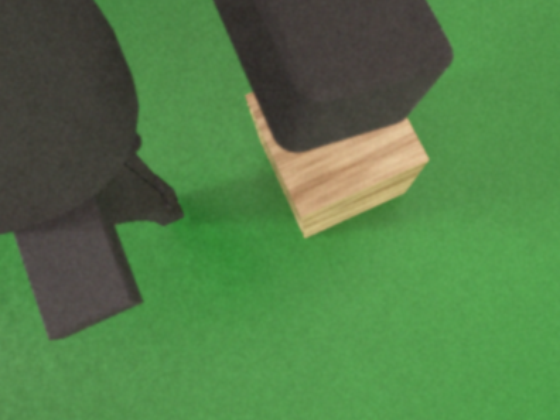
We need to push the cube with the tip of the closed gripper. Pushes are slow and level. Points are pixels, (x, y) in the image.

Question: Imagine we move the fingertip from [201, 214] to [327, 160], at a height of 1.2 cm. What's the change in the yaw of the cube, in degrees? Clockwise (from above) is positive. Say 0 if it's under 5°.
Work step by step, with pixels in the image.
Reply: In the image, it goes mostly right.
The center of mass is at [333, 149]. Projected to the push's height, it's at [332, 158].
The push's line passes through the center of mass.
Pushing right, through the center of mass, slides it with almost no turn.
Answer: 0
